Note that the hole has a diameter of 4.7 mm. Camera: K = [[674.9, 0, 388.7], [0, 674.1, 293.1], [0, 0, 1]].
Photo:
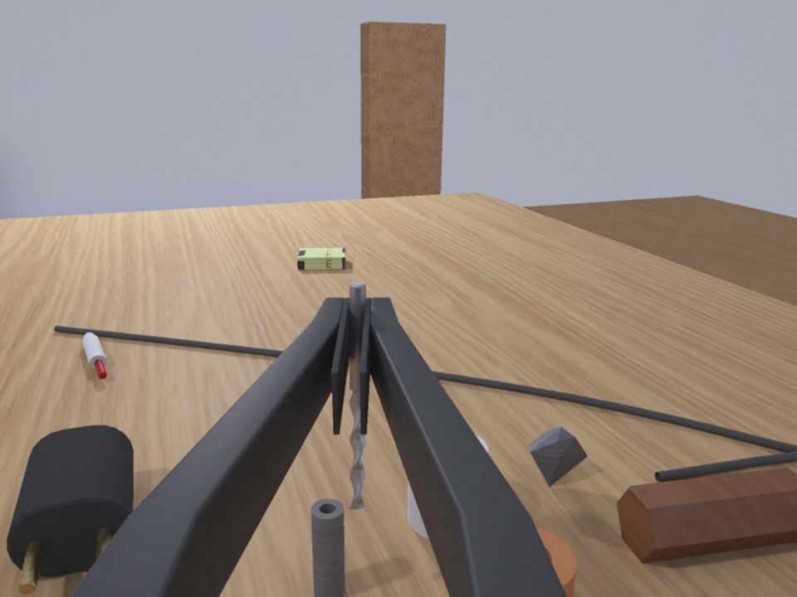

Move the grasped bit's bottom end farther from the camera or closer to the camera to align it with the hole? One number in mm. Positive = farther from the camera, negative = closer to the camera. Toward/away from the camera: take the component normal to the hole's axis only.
5.6
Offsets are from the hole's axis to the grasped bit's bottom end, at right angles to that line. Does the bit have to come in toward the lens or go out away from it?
out
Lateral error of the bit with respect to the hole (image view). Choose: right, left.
Right
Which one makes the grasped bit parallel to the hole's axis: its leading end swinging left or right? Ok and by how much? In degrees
Right, 1 deg
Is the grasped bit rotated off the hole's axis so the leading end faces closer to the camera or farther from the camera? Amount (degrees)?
Closer, 2 deg
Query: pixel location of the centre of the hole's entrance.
(327, 508)
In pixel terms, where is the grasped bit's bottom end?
(356, 507)
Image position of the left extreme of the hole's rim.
(319, 508)
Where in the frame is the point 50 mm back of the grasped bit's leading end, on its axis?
(357, 334)
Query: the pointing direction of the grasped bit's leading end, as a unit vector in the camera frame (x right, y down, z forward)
[-0.02, 0.96, 0.27]
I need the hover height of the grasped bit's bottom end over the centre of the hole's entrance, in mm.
4.0 mm
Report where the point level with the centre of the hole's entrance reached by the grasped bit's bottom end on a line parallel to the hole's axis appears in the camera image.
(357, 519)
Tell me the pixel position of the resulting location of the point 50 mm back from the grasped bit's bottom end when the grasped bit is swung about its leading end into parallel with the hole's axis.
(355, 337)
